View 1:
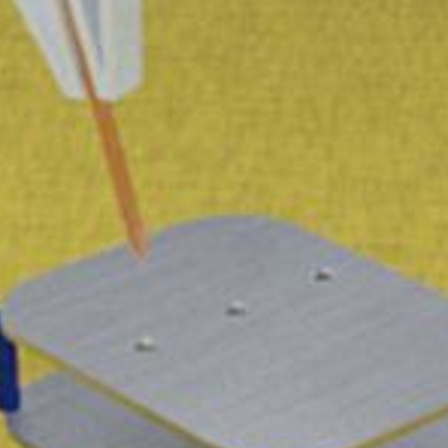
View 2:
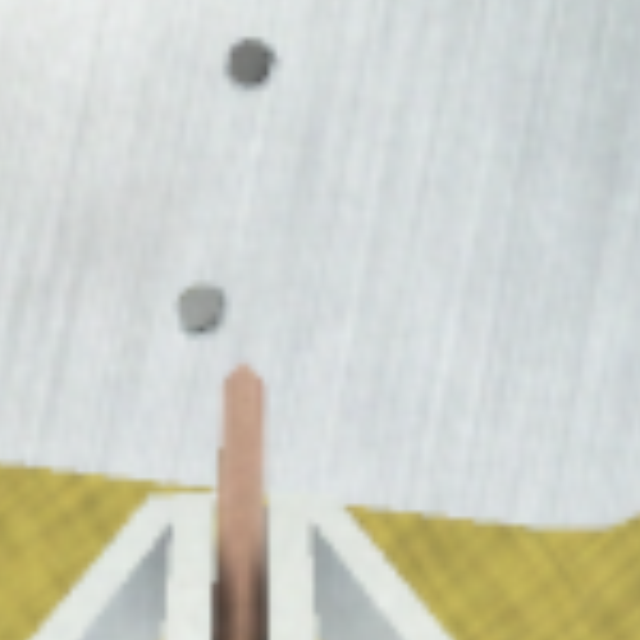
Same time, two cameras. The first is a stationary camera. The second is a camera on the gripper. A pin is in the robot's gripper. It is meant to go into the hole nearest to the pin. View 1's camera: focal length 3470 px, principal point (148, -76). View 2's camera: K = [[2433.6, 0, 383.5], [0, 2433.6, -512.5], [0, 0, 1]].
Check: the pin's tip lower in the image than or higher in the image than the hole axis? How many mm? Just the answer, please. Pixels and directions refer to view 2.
higher, 0.1 mm

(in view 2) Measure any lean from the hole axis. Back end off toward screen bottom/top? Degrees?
Toward screen bottom, 5°

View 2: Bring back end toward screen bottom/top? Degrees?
Toward screen top, 5°

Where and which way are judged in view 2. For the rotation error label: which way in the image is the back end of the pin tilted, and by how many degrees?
Left, 12°

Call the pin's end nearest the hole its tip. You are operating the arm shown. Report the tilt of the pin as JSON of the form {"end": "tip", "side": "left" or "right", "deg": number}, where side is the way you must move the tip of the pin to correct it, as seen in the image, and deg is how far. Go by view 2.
{"end": "tip", "side": "left", "deg": 12}

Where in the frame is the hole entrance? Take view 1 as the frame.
(145, 345)

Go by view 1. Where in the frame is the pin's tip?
(144, 265)

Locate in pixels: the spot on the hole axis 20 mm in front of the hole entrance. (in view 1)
(141, 244)

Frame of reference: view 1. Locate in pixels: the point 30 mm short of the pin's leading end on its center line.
(102, 111)

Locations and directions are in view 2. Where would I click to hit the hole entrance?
(201, 311)

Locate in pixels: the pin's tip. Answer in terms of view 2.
(243, 364)

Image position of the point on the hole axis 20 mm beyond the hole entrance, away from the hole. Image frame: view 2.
(247, 382)

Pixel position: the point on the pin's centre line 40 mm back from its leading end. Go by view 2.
(240, 613)

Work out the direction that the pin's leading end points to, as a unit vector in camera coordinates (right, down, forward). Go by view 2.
[-0.05, -0.04, 1.00]

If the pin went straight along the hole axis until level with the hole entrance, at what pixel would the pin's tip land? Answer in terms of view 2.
(207, 310)

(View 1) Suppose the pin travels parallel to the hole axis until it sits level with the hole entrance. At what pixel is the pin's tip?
(147, 346)
